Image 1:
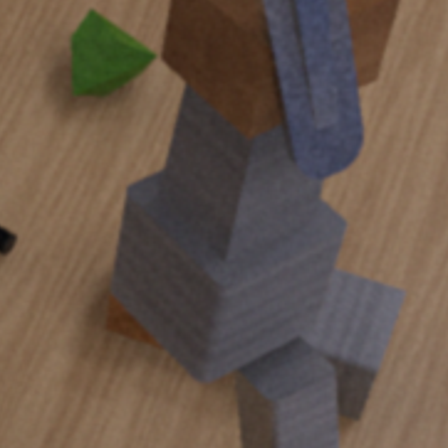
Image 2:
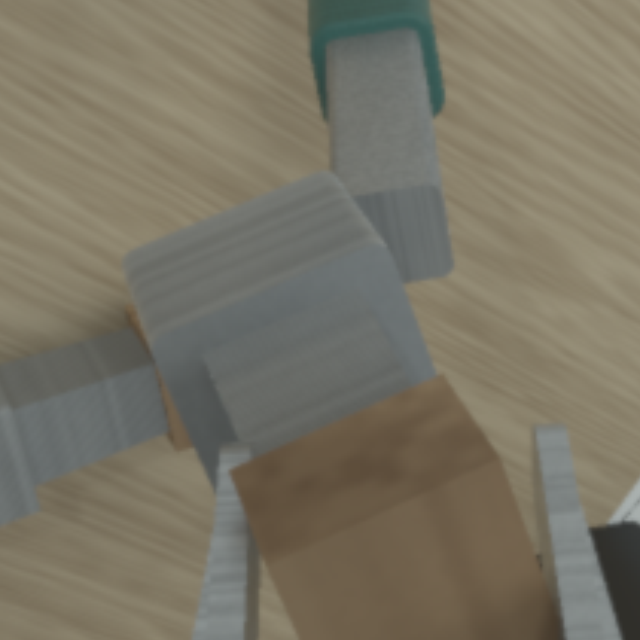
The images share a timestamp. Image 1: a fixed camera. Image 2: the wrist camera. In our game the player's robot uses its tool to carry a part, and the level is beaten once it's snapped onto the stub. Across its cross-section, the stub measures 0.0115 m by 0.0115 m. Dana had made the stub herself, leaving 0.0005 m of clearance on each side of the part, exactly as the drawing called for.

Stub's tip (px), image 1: x=283, y=366
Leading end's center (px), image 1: x=212, y=306
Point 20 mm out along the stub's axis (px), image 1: x=276, y=259
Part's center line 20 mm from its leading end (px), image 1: x=234, y=212
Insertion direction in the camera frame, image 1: [0.18, 0.74, 0.65]
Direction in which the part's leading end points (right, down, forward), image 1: [-0.03, 0.63, 0.78]
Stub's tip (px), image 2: x=393, y=238
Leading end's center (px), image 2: x=265, y=305
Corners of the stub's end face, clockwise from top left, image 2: x=328, y=200, x=439, y=182, x=455, y=274, x=348, y=293
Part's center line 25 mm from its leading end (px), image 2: x=320, y=412
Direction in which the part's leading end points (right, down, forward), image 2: [-0.34, -0.35, 0.88]
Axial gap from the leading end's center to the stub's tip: 0.0039 m
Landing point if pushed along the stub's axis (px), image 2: x=265, y=285
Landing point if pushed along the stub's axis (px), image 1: x=214, y=326
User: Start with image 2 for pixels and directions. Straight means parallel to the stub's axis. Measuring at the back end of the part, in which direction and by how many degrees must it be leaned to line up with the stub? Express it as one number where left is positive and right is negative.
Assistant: +13°
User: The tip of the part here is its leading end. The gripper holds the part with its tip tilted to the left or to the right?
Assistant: The tip is tilted to the left.
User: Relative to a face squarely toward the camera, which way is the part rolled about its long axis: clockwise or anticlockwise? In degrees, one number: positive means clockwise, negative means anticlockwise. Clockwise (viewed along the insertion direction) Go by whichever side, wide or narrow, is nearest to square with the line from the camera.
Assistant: +4
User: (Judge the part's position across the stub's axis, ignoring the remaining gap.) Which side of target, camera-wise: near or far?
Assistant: Far.
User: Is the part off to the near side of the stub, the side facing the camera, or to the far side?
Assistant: far
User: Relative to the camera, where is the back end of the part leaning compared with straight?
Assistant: Toward the camera
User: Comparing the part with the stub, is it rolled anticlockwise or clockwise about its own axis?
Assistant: Anticlockwise
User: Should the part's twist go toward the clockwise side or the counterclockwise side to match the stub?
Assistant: clockwise
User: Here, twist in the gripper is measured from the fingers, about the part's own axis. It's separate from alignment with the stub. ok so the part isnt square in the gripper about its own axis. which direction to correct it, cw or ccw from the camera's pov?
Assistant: cw
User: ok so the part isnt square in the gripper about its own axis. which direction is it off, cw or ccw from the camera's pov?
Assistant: ccw
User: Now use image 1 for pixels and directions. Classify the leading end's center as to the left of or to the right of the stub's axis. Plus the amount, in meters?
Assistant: 0.0095 m left
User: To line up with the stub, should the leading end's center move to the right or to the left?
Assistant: Right
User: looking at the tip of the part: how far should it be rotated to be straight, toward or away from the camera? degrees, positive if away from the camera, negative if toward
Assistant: -9°
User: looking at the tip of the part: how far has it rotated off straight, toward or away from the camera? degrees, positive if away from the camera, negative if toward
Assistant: +9°
